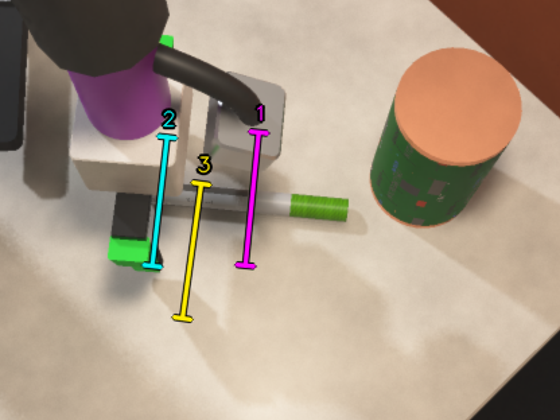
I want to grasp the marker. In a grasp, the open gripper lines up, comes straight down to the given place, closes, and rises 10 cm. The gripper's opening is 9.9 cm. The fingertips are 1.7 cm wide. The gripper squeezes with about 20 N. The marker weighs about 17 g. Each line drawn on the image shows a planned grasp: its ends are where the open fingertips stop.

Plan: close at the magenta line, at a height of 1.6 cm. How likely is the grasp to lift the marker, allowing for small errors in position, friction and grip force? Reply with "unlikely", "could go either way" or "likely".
unlikely
